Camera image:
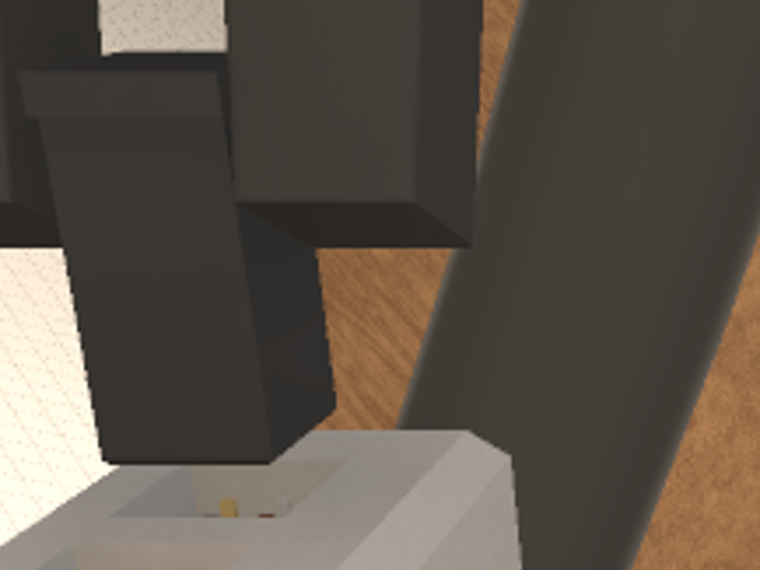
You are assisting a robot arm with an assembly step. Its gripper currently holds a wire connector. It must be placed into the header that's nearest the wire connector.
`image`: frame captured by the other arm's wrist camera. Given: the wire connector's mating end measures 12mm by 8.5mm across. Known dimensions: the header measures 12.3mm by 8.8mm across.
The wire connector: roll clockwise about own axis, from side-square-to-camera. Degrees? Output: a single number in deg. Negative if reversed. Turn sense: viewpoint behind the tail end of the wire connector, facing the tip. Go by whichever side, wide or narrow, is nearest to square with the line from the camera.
+19
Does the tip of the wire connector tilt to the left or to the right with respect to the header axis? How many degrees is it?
0°
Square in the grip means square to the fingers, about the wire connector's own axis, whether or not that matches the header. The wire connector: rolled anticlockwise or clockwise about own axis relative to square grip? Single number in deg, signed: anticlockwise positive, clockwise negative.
0
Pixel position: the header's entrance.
(233,487)
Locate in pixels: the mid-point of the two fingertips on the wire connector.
(170,226)
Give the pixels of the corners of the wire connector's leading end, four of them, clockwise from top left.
(102,466), (182,413), (338,413), (273,466)
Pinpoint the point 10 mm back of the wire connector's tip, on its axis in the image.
(194,238)
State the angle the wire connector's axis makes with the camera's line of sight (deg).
78
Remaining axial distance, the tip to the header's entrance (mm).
2.6 mm
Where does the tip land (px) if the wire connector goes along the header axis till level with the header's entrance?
(233,487)
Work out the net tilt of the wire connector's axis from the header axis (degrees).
0
